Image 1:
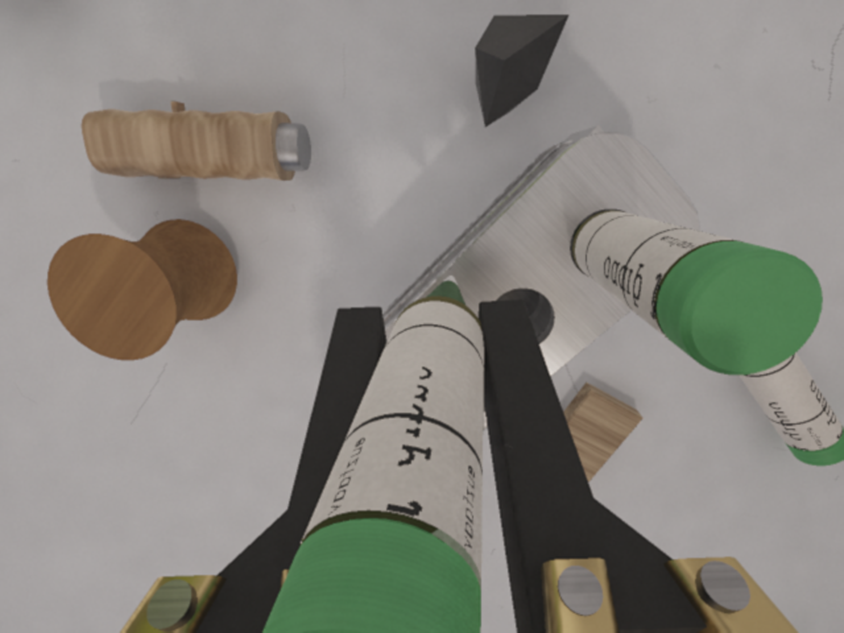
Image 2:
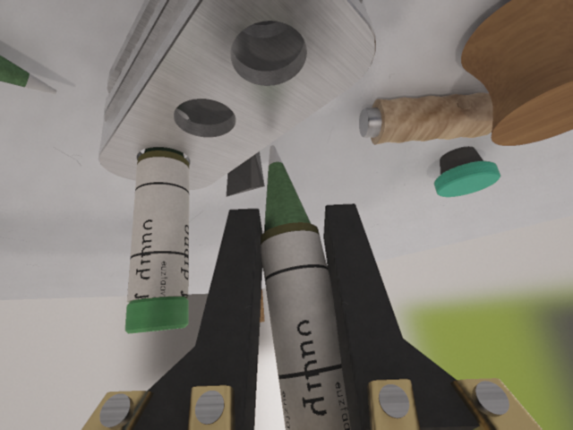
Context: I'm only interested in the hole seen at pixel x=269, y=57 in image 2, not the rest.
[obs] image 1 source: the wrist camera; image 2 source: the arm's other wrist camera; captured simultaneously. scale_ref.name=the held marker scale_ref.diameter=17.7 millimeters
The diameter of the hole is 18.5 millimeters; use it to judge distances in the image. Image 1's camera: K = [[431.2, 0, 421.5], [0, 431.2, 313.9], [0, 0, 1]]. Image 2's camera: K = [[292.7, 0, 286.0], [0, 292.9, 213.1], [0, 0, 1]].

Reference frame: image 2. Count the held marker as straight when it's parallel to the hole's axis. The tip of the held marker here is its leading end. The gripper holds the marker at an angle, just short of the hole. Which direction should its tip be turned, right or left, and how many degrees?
Right, 4 degrees

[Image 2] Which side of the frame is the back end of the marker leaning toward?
Right

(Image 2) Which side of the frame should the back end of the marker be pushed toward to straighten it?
Left

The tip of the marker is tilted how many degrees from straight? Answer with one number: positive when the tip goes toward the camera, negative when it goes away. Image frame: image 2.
-7°

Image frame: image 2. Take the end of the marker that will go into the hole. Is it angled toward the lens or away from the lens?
Away from the lens

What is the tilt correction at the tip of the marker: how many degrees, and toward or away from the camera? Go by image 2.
7° toward the camera

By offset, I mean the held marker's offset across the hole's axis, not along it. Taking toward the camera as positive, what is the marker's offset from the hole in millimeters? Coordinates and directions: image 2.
-33.5 mm

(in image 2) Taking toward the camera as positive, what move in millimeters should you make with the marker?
33.5 mm

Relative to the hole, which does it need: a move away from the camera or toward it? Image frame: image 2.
toward
